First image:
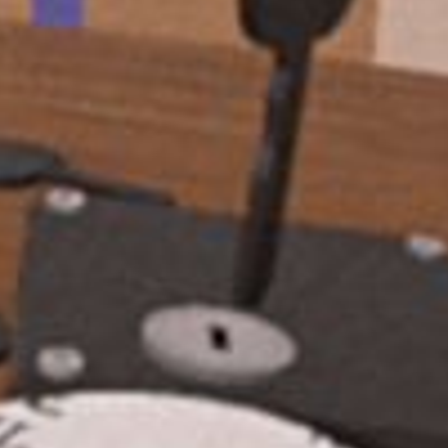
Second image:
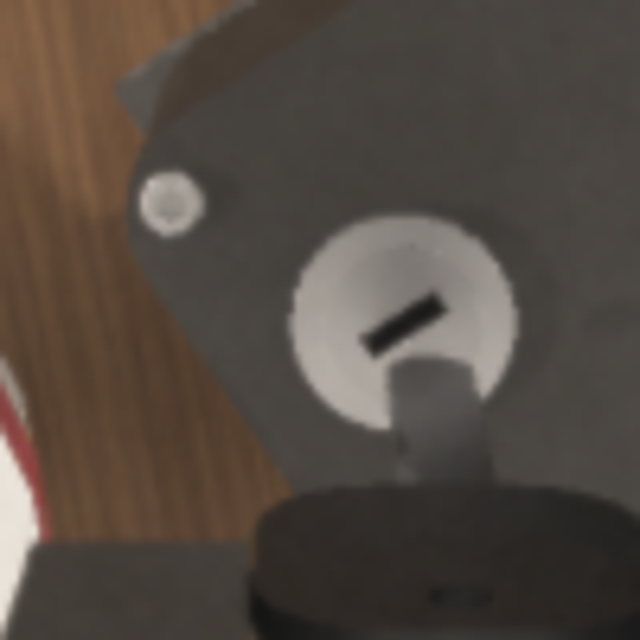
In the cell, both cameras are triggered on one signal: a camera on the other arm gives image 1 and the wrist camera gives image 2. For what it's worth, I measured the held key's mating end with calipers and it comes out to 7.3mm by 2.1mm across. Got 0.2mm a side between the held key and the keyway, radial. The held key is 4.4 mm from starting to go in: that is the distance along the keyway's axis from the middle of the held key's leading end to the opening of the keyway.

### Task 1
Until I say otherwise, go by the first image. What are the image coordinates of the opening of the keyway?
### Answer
[219, 338]
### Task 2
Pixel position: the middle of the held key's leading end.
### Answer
[247, 307]
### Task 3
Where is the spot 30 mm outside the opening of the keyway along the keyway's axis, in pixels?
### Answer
[258, 101]
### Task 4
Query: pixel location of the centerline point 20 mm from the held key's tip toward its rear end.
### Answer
[274, 149]
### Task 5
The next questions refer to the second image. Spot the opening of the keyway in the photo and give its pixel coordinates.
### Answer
[403, 325]
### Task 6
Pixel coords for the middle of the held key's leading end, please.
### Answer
[426, 366]
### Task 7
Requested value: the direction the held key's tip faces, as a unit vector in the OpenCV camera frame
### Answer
[0.00, -0.29, 0.96]
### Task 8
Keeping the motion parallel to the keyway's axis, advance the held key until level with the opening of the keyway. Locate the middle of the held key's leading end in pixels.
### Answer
[424, 351]
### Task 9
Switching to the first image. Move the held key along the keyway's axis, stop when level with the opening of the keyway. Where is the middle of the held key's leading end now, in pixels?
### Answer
[242, 340]
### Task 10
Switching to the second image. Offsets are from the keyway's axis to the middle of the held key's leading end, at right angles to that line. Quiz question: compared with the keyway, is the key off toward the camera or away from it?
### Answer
Away from it
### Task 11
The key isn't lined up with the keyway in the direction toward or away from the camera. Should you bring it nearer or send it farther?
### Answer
Nearer
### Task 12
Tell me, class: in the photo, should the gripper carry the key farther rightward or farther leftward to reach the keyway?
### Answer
It should carry it farther leftward.
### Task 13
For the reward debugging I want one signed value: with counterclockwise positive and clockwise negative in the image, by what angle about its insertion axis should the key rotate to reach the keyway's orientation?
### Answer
33°
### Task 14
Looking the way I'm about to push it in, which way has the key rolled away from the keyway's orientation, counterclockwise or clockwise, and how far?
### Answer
Clockwise, 33°.
